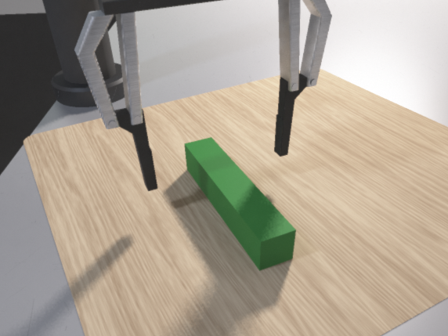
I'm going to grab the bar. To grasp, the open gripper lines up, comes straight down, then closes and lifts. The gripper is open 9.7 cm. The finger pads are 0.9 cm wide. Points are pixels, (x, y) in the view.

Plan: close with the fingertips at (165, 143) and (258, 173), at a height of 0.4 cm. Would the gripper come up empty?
Yes.
